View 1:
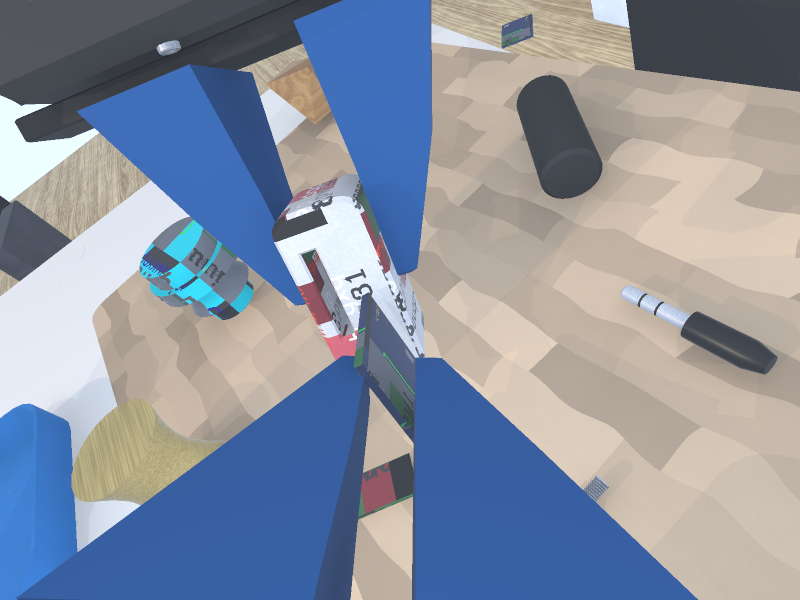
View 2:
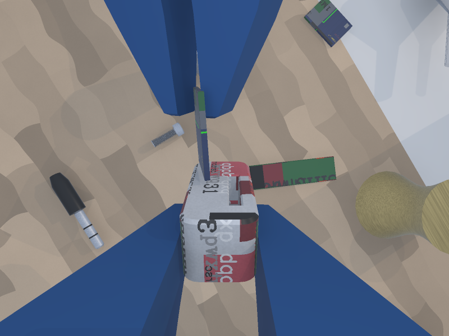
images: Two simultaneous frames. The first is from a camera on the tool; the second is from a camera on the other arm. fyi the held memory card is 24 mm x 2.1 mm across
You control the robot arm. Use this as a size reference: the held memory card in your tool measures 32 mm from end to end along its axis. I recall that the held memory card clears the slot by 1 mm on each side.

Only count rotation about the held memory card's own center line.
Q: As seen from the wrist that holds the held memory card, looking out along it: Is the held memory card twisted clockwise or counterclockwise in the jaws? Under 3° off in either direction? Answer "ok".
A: counterclockwise
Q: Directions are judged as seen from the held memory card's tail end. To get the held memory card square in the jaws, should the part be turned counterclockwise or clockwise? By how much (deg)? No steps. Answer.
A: 32° clockwise
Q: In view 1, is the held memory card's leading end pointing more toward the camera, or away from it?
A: away
